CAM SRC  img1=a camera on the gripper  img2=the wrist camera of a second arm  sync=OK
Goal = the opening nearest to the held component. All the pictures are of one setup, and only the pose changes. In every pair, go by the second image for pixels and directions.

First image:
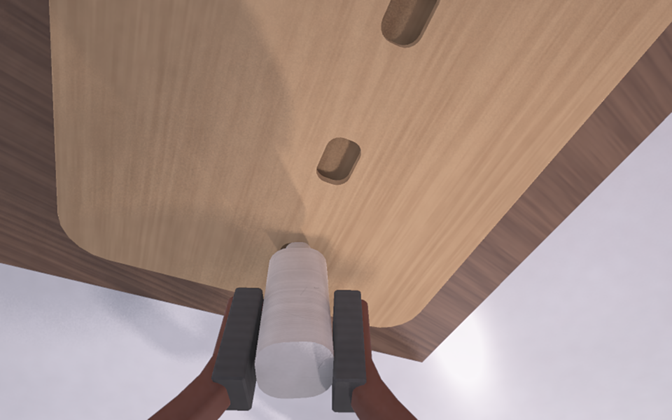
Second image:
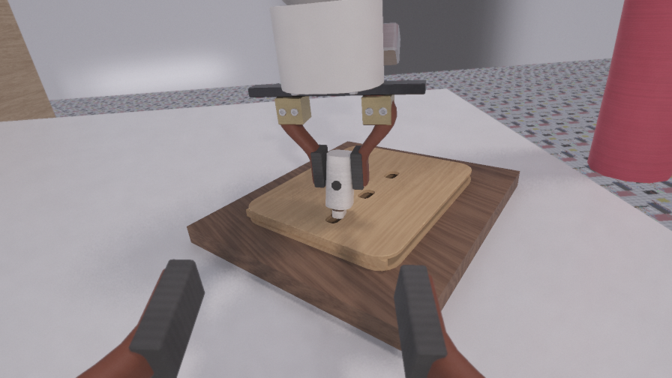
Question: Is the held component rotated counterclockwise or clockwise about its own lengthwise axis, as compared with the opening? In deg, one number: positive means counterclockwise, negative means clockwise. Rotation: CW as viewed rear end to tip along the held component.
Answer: 21

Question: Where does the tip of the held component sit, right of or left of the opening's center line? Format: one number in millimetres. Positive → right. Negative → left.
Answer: 2.9

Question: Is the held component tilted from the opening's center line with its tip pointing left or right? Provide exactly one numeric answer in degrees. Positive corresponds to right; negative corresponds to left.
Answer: -6

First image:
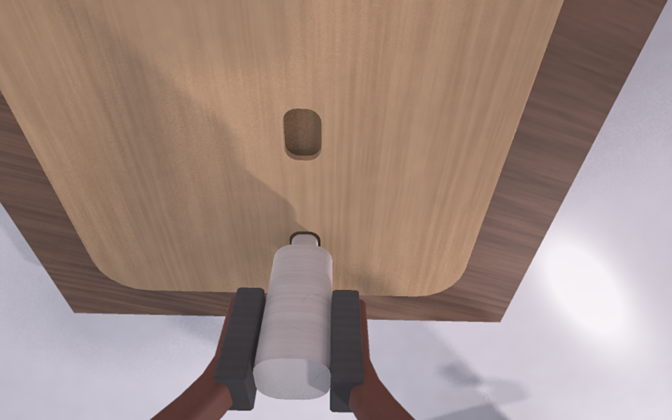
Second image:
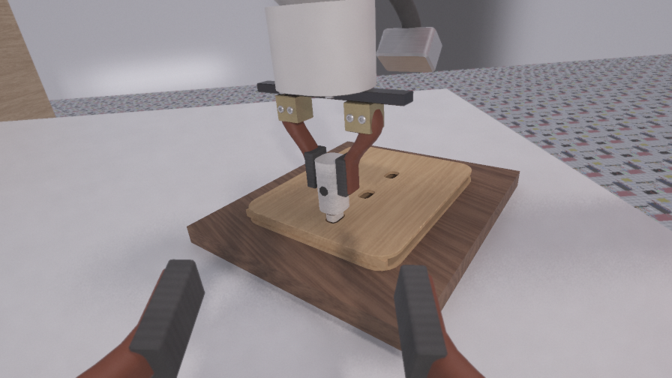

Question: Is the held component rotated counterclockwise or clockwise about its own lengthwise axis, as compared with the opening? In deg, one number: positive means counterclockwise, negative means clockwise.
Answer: 0

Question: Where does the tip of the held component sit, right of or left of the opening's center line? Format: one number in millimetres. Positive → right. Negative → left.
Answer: 0.0

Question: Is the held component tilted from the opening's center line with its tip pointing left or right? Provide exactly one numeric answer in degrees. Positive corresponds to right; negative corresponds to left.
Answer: 0

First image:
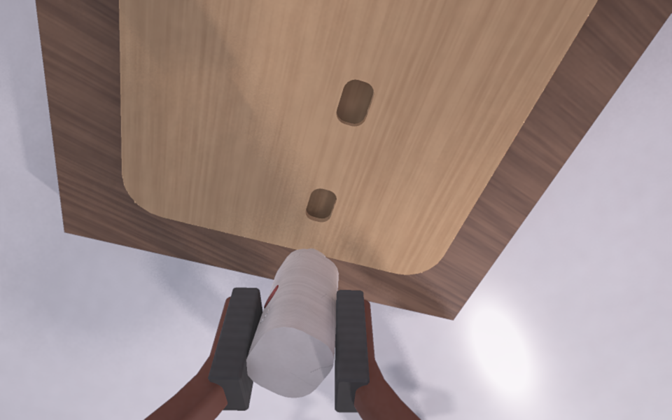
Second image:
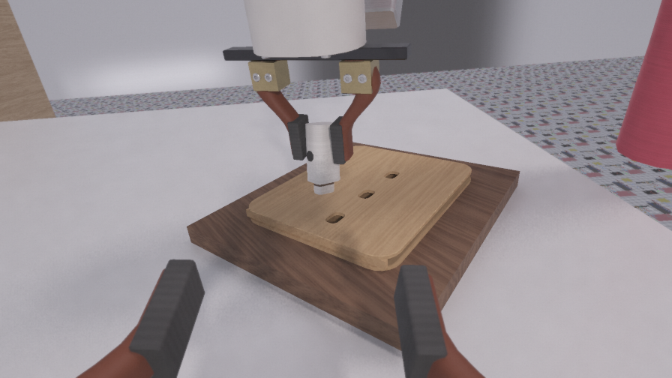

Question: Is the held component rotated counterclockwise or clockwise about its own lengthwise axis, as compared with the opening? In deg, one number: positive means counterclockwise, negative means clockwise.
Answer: -15

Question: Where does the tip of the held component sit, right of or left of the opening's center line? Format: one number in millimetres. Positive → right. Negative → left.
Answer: -6.0

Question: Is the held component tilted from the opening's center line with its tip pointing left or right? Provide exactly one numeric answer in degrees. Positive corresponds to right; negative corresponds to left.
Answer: -3

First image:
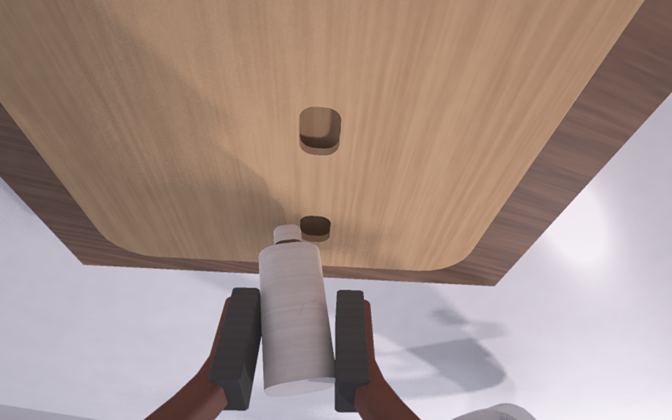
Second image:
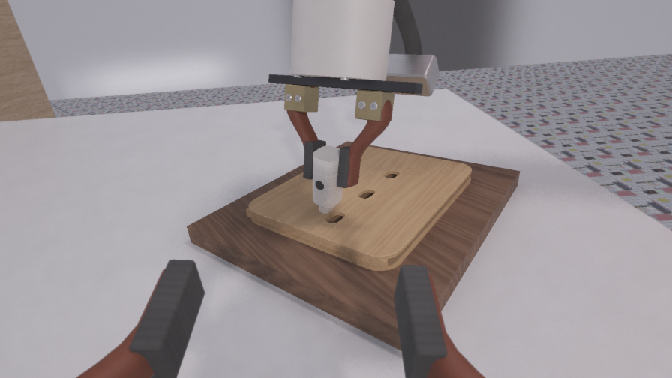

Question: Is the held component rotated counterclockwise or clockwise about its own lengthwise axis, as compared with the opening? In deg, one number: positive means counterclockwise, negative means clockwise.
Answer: 2

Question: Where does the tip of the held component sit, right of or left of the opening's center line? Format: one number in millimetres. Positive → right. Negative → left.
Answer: -5.3

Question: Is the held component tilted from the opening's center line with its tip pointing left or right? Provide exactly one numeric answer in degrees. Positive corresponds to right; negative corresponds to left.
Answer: -6

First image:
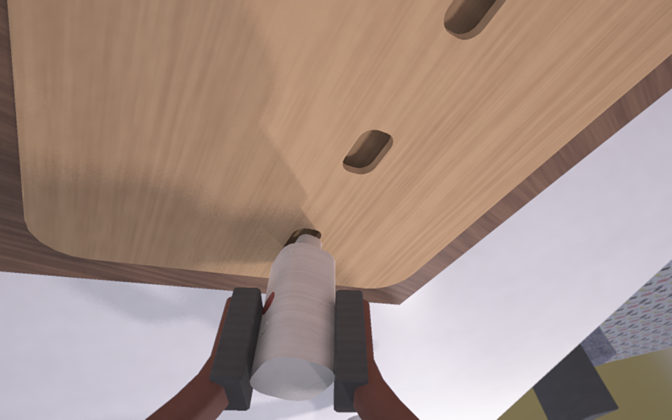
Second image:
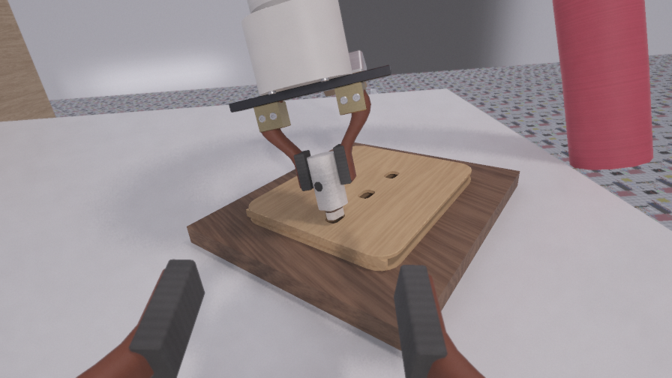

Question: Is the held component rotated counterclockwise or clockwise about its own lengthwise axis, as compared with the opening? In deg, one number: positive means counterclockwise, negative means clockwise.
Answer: -1

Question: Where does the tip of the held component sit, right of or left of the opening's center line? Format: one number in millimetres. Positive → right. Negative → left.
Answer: 0.5

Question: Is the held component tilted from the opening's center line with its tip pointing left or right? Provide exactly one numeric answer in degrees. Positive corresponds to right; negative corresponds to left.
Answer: 8

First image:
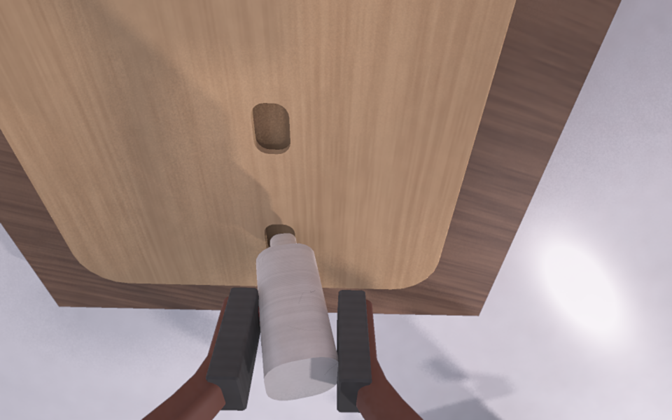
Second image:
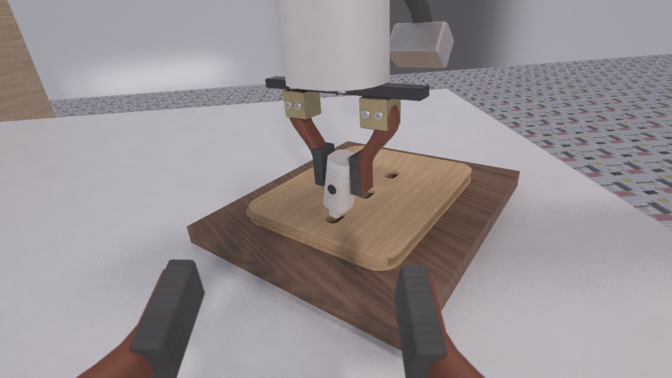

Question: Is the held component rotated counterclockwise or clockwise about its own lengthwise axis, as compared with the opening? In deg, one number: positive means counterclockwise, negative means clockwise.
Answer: 0

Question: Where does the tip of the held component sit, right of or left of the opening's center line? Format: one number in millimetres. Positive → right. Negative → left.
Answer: 1.8

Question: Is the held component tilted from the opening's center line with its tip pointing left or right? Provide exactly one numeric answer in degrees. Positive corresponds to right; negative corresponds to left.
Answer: -8
